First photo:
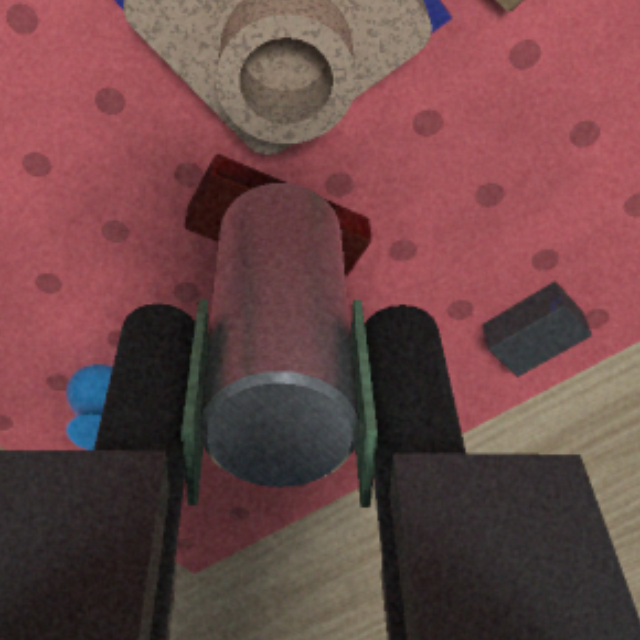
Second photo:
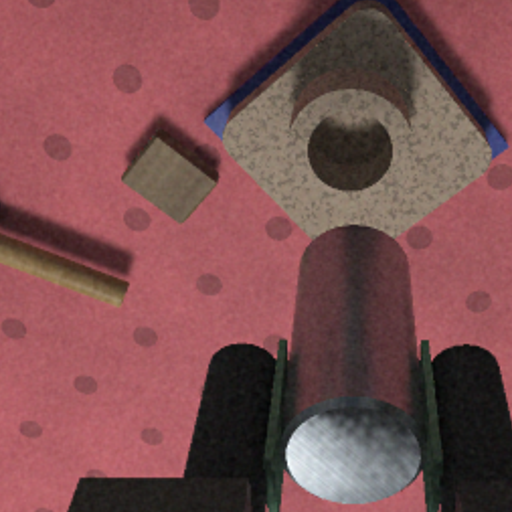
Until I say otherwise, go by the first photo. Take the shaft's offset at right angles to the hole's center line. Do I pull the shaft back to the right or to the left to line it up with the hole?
right
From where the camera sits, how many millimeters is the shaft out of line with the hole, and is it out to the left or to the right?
0.9 mm, to the left
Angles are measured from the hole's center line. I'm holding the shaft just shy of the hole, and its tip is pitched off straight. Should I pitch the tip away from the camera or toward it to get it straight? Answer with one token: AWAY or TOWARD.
TOWARD
